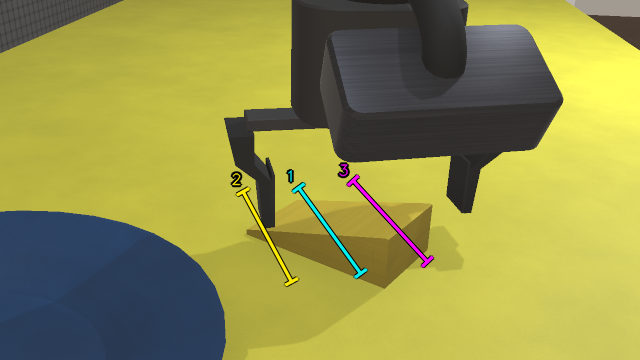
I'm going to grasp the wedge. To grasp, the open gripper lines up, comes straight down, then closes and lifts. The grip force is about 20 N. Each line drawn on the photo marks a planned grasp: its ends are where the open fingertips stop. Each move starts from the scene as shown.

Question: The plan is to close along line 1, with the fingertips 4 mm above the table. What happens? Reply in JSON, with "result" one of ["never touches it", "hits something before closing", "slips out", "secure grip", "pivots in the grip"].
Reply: {"result": "hits something before closing"}

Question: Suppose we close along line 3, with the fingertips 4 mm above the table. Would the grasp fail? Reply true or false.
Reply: true
